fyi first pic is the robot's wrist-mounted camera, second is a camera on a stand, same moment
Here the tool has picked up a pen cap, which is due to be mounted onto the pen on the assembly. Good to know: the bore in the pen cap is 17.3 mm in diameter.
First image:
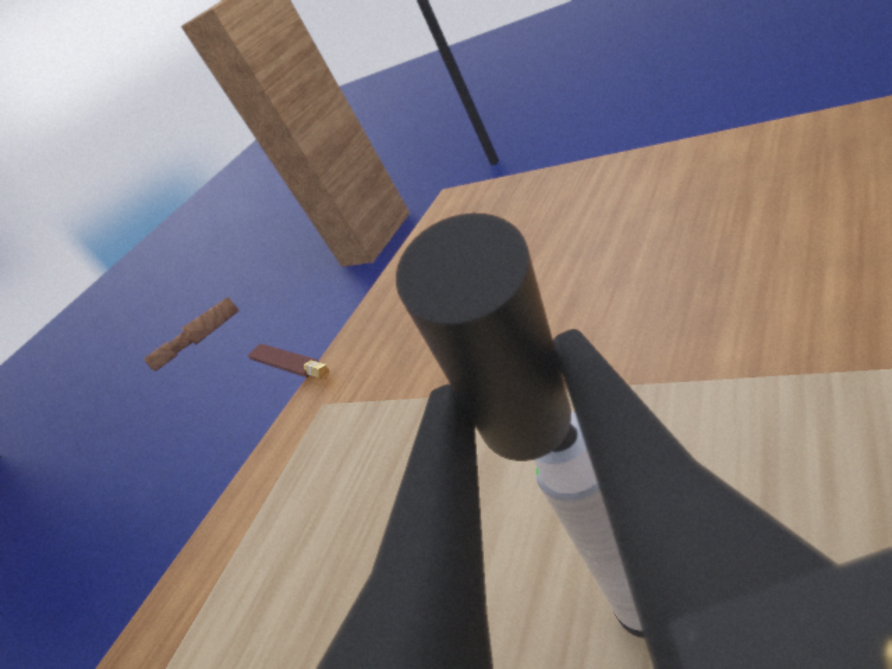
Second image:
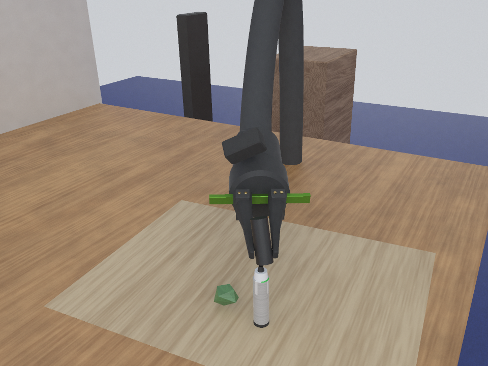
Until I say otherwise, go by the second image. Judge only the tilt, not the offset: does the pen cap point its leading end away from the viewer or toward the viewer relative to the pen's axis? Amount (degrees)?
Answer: toward, 19.5°
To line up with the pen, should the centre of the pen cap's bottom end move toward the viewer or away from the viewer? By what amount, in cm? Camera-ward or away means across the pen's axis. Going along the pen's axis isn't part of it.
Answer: toward, 0.1 cm
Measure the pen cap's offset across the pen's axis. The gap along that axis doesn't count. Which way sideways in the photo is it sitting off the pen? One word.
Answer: right
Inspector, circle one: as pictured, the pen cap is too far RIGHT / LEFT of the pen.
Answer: Right
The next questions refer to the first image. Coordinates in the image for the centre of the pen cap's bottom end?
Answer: (524, 417)
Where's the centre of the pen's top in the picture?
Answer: (550, 418)
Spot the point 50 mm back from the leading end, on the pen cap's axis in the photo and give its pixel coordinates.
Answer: (462, 269)
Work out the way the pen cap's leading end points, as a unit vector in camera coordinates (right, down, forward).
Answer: [0.26, 0.52, 0.82]
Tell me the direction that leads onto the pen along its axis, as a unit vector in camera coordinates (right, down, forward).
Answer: [0.42, 0.71, 0.56]
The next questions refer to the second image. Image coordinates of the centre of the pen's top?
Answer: (260, 265)
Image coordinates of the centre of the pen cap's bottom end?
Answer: (265, 263)
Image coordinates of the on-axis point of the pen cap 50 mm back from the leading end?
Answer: (259, 218)
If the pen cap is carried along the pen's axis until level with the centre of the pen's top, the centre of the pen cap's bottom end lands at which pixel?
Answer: (265, 265)
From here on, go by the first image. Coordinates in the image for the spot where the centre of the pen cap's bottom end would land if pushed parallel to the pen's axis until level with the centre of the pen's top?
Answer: (530, 427)
